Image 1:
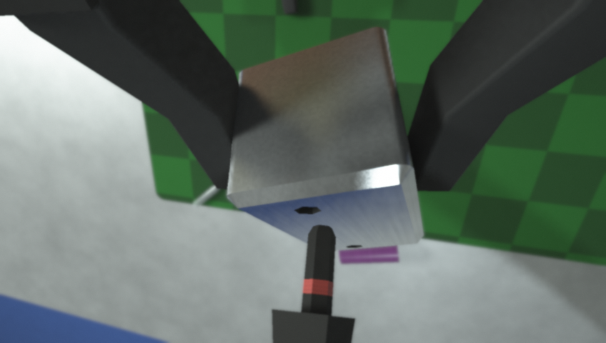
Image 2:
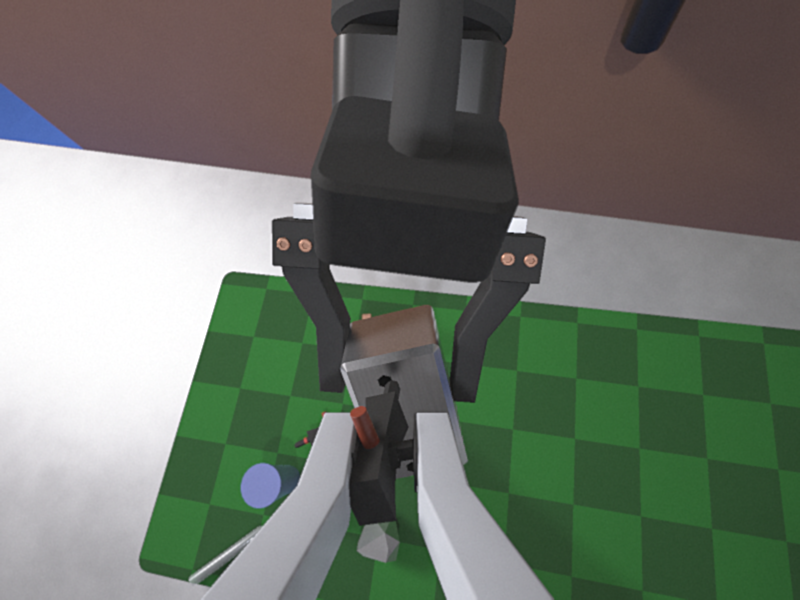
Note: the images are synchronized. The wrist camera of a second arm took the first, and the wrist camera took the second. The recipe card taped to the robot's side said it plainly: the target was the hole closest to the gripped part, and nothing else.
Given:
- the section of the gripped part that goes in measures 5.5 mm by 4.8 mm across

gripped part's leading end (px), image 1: [322, 227]
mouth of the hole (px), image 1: [307, 210]
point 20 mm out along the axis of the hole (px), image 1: [310, 317]
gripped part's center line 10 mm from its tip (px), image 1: [318, 280]
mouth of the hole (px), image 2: [385, 381]
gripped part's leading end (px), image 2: [393, 384]
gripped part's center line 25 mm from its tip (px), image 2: [383, 432]
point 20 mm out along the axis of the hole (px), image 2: [383, 418]
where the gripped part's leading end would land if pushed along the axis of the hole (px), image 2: [393, 377]
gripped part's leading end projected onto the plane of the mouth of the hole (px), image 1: [321, 207]
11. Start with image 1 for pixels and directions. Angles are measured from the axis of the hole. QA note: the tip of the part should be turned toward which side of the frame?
Left
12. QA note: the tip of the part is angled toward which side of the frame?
Right
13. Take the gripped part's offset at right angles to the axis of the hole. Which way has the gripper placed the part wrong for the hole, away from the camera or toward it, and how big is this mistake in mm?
Toward the camera, 1.9 mm.
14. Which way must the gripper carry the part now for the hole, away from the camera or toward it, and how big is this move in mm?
Away from the camera, 1.9 mm.
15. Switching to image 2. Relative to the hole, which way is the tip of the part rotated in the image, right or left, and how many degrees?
Right, 7 degrees
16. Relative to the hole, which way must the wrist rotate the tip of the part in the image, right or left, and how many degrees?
Left, 7 degrees
